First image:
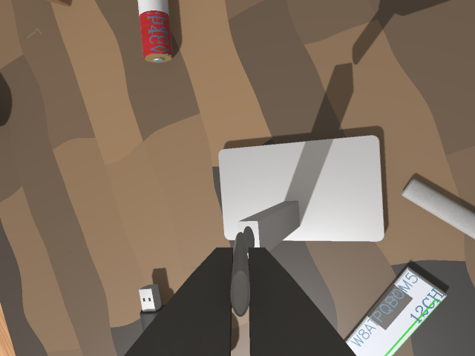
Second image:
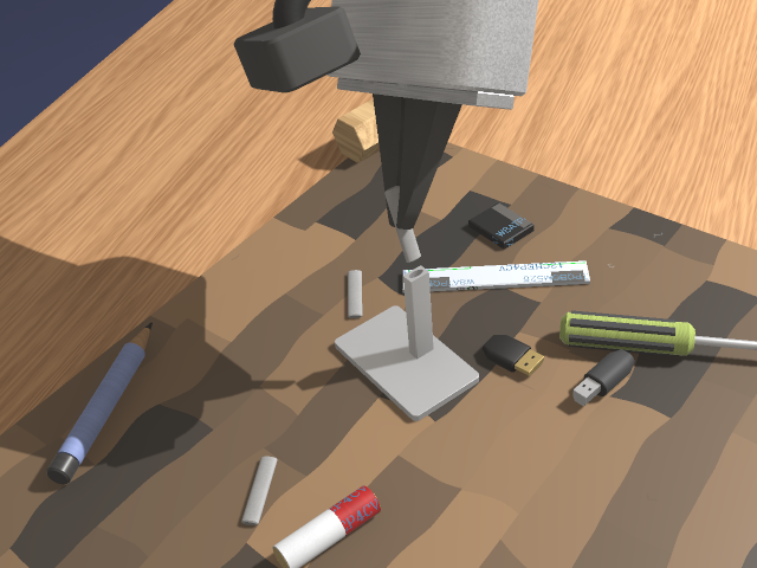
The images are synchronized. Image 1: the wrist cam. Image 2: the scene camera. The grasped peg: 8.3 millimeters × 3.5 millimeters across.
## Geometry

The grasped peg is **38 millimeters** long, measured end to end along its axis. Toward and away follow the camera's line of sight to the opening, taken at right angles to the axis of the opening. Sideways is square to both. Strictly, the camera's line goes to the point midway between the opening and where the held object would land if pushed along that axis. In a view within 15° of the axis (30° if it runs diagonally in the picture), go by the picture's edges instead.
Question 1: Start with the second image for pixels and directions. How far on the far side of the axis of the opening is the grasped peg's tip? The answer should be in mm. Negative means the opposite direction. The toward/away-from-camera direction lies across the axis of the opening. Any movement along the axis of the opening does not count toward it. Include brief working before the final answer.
The second image: tip at (414, 260), opening at (416, 273)
The first image: tip at (240, 246), opening at (248, 239)
Let g be the gap along the axis, d the offset away from the second image's camera, and s the offset to the right in the second image
s ≈ -0.5 mm
In the second image it looks 6.7 mm out along the axis: 0.75 g + 0.66 d = 6.7
In the first image it looks 0.3 mm across the axis (down is positive): 0.91 d + 0.42 s = 0.3
Solving: g = 8.4 mm, d = 0.6 mm
Final answer: 0.6

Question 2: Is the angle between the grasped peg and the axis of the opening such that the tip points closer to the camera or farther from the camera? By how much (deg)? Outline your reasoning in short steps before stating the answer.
If it were straight, the grasped peg would be seen about 50° from end-on
It's seen about 68° from end-on
Its tail end leans 68 - 50 = 18° farther from the camera, so its tip points closer to the camera
Final answer: 18° closer

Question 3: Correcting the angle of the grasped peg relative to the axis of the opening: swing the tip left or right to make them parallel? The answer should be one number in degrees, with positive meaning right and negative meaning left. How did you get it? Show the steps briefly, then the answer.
Tip at (414, 260)
30 mm back along its center line: (396, 204)
If it were straight, that would be at (410, 211)
The difference has a component of 13.5 px left
At about 2.12 px/mm, that's 13.5 / 2.12 = 6.4 mm
Its tail end leans asin(6.4 / 30) = 12° that way, so its tip points right
Final answer: -12
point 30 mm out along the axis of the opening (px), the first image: (202, 268)
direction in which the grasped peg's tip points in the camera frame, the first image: [0.00, -0.05, 1.00]
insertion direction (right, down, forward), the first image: [0.37, -0.07, 0.93]
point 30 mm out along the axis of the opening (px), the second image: (412, 226)
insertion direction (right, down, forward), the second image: [0.08, 0.74, 0.66]
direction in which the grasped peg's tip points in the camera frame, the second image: [0.29, 0.88, 0.38]
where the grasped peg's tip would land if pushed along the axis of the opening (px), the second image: (414, 273)
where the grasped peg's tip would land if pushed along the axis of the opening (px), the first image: (251, 239)

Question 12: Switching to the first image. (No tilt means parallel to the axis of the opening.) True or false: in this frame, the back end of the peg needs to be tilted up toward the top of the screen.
True

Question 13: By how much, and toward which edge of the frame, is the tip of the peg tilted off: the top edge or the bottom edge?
11° toward the top edge

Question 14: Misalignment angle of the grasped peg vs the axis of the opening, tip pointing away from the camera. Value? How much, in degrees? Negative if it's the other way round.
19
